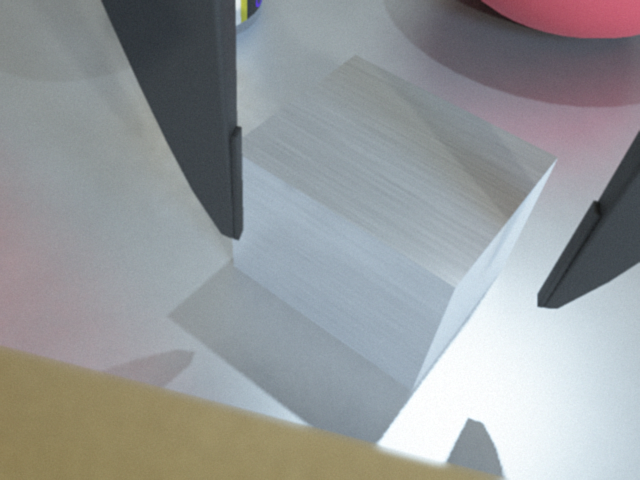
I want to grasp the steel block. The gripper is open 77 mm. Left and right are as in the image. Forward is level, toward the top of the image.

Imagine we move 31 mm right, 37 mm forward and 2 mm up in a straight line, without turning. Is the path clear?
No
